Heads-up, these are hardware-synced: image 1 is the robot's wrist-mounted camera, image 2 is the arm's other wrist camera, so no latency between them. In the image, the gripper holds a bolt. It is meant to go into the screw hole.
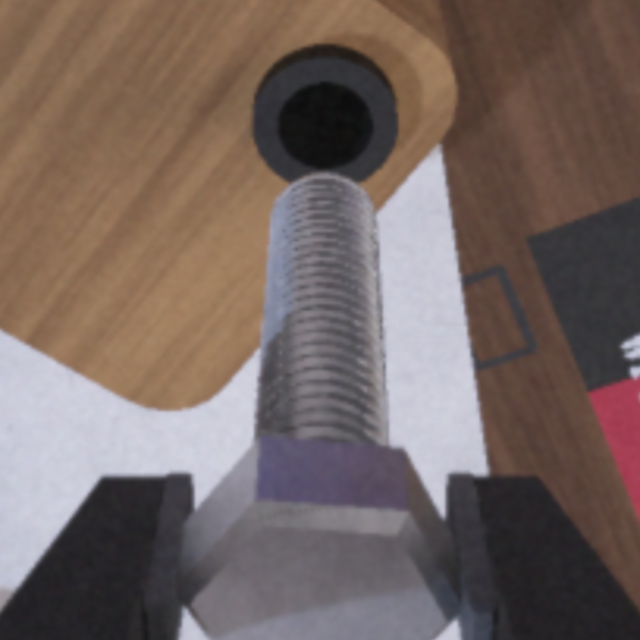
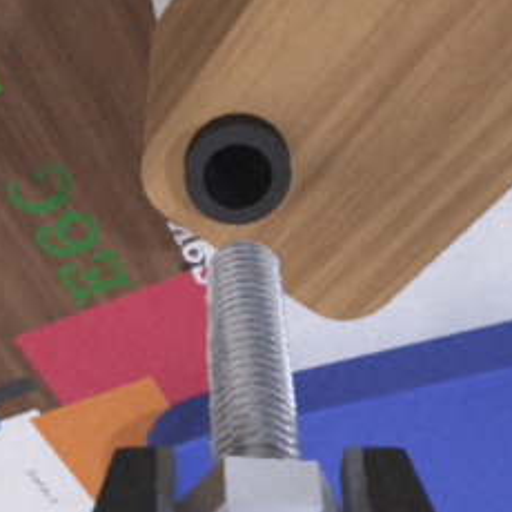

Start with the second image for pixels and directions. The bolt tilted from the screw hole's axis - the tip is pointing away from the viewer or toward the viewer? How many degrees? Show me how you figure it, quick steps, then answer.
If it were straight, the bolt would be seen about 34° from end-on
It's seen about 34° from end-on
Its tail end leans 34 - 34 = 0°
So: 0°
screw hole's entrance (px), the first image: (325, 126)
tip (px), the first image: (324, 217)
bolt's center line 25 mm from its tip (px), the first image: (322, 345)
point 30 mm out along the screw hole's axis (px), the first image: (325, 244)
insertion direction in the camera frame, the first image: [0.00, -0.54, 0.84]
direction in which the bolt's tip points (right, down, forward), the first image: [0.01, -0.53, 0.85]
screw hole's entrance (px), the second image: (237, 177)
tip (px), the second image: (243, 270)
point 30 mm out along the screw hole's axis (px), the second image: (243, 274)
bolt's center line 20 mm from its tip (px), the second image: (248, 350)
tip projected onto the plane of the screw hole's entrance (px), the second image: (238, 185)
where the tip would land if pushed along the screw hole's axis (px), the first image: (324, 116)
